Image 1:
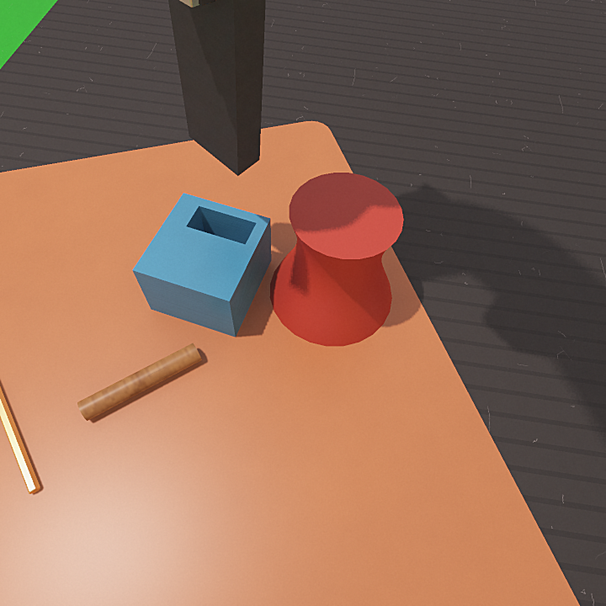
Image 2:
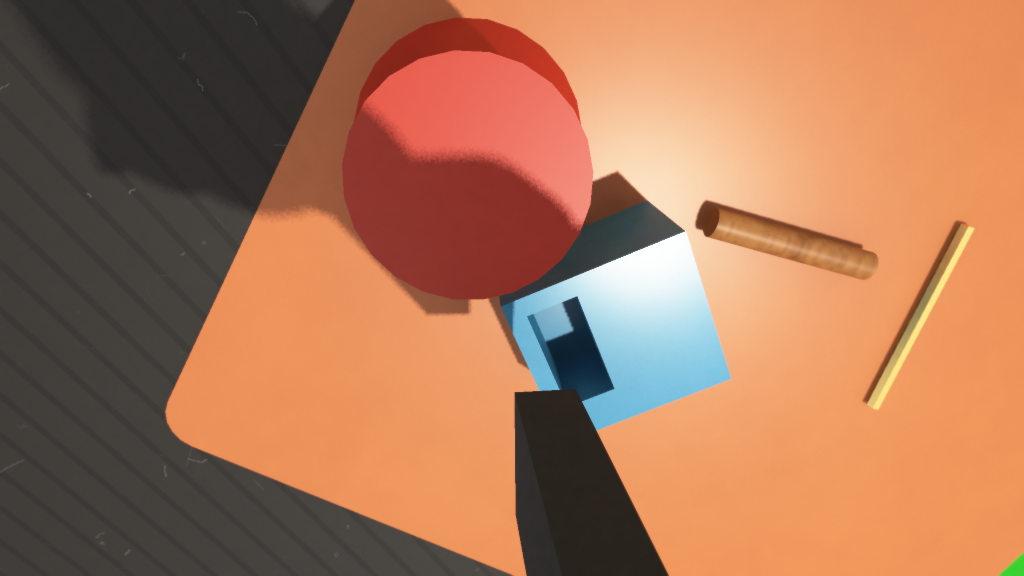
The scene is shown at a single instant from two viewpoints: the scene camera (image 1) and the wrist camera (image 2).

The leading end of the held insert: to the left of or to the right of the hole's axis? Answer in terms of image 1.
right

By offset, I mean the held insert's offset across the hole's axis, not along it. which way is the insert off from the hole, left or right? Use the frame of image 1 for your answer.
right

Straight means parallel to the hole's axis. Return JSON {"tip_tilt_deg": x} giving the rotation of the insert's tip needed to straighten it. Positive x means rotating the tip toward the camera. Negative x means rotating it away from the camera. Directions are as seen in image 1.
{"tip_tilt_deg": 7}

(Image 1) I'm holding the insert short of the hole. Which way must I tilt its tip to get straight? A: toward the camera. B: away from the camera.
A

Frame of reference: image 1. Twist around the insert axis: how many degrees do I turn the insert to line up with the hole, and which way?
22°, counterclockwise

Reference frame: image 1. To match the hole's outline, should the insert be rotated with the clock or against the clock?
against

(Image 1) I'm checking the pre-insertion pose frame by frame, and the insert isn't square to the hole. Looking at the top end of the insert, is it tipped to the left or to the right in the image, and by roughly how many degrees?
To the right, about 2°

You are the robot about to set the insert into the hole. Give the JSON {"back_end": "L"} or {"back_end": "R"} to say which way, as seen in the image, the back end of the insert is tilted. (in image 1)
{"back_end": "R"}

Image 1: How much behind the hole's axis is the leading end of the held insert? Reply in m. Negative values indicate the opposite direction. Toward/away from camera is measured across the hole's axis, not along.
0.013

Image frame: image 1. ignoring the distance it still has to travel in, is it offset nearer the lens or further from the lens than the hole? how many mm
further from the lens, 13 mm
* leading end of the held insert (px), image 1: (224, 148)
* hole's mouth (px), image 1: (221, 224)
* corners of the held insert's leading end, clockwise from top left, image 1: (189, 136), (211, 121), (259, 159), (238, 176)
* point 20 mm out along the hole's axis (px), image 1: (217, 200)
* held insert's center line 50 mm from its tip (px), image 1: (219, 61)
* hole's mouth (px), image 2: (572, 353)
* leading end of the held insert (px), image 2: (544, 453)
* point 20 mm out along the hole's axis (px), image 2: (582, 385)
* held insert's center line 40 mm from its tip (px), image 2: (576, 558)
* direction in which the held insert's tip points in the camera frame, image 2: [-0.11, -0.25, 0.96]
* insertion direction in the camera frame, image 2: [-0.07, -0.36, 0.93]
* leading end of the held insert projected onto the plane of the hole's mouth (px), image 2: (529, 371)
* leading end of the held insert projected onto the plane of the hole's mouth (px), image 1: (231, 206)

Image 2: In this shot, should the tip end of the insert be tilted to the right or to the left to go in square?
It should be tilted to the right.

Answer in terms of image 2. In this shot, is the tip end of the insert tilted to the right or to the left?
It's tilted to the left.
